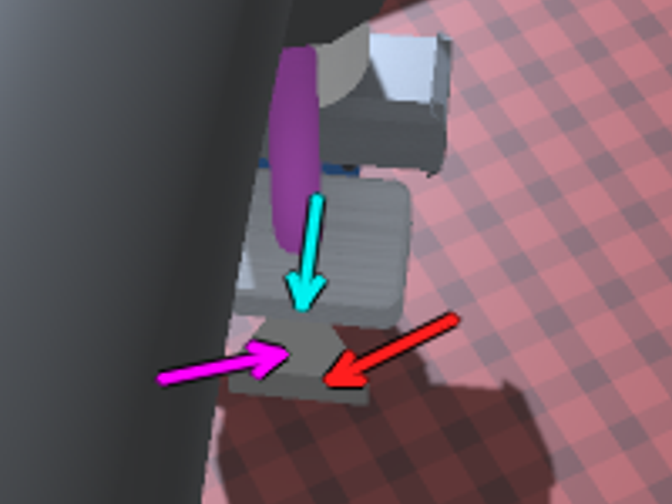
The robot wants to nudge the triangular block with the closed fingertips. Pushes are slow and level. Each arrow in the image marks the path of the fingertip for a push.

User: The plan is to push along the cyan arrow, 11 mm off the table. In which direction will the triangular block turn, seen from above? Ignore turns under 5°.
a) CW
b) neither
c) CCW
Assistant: b

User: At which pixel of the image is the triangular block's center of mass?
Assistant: [298, 354]

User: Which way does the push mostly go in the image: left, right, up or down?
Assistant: down

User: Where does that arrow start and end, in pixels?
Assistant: From [317, 198] to [302, 305]
